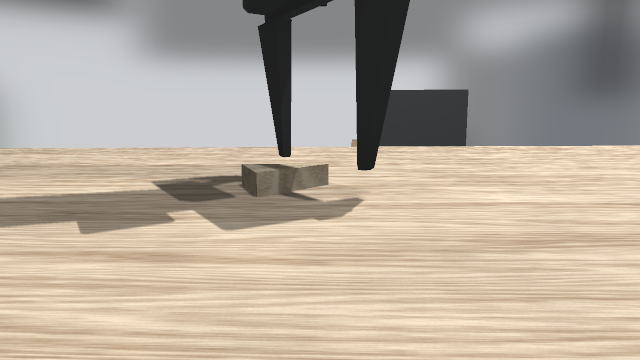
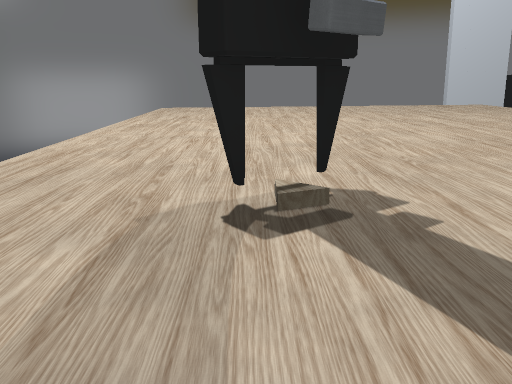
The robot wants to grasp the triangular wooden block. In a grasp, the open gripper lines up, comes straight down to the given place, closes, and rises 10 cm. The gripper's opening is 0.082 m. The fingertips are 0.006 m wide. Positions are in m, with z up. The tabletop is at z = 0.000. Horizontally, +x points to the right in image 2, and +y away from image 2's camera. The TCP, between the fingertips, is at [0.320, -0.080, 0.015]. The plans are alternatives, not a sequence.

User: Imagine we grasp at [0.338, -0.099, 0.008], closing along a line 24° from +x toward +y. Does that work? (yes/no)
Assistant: yes

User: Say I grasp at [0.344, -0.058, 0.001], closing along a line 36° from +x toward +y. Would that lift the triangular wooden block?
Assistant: No.

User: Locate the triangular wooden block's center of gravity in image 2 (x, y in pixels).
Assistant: [293, 194]

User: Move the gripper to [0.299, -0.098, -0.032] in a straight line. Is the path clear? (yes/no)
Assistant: no

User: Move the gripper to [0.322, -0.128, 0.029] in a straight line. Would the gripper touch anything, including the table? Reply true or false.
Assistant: false

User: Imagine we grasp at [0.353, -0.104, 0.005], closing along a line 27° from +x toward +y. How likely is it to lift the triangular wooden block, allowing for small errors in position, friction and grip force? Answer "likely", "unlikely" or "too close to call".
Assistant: unlikely

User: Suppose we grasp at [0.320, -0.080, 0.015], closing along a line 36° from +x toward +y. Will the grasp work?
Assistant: No.

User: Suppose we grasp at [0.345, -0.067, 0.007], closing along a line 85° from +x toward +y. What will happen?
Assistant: A finger hits the triangular wooden block on the way in.

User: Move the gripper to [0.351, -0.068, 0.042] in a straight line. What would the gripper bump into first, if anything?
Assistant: Nothing
